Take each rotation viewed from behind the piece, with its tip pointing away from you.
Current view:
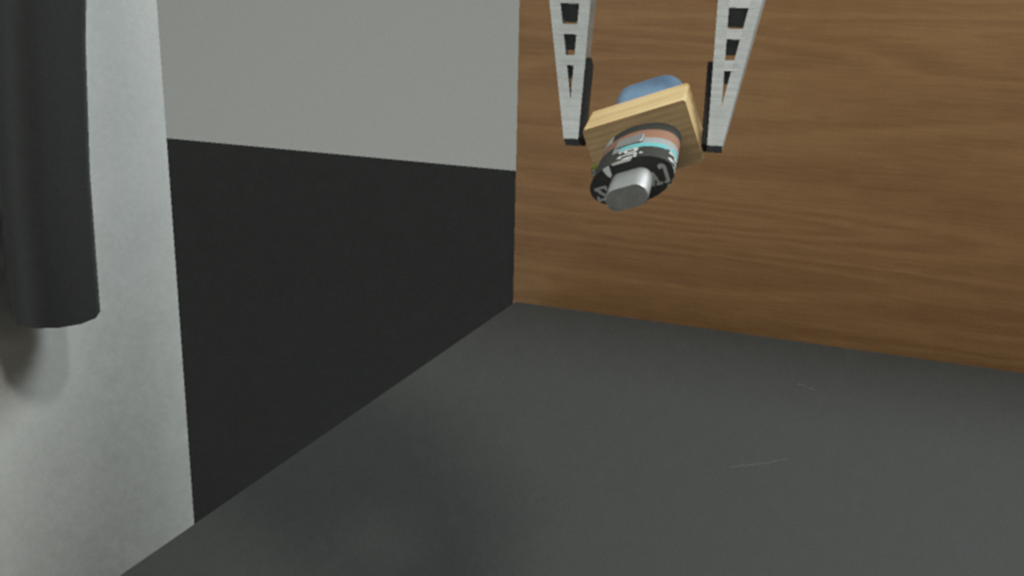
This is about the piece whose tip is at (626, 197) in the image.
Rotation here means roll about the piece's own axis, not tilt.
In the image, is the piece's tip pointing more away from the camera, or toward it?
Toward

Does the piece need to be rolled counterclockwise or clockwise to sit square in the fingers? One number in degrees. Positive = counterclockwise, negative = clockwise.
20
